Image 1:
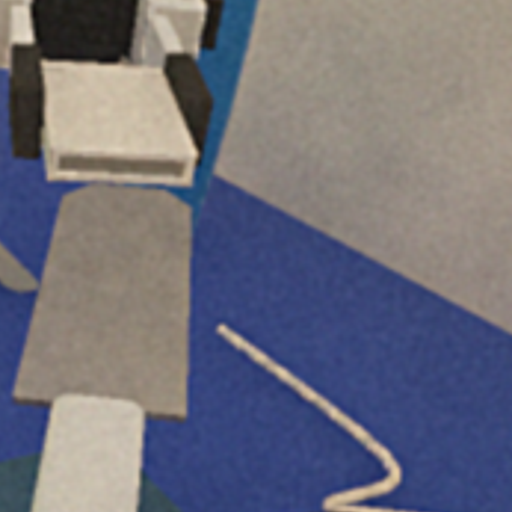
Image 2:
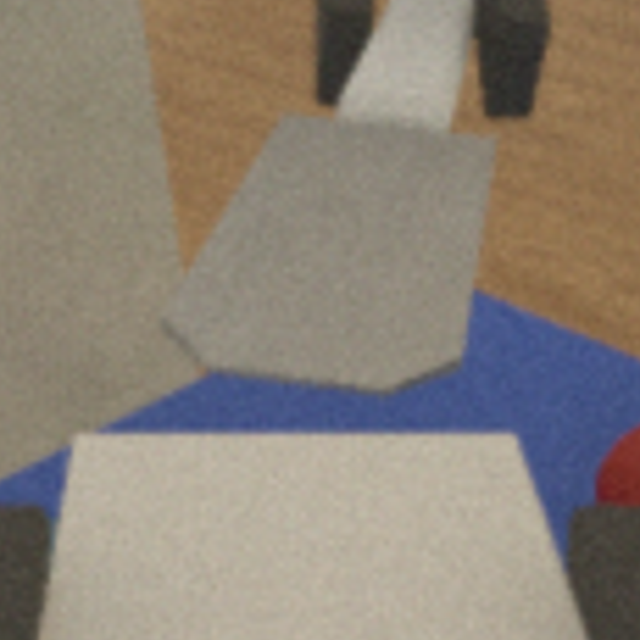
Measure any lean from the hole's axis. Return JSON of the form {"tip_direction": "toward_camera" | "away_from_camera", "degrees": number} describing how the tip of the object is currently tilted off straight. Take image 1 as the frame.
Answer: {"tip_direction": "away_from_camera", "degrees": 4}
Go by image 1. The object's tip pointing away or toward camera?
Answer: away
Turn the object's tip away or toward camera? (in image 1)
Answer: toward
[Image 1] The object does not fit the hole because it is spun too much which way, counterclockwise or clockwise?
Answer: counterclockwise
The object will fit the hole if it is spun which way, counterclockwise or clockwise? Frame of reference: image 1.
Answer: clockwise
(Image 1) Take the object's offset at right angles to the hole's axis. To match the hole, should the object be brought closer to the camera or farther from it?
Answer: Farther
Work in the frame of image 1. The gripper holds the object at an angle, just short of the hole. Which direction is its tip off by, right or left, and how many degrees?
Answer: Right, 11 degrees
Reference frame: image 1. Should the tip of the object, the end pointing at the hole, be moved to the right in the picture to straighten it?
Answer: No
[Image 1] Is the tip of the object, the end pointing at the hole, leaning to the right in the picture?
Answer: Yes
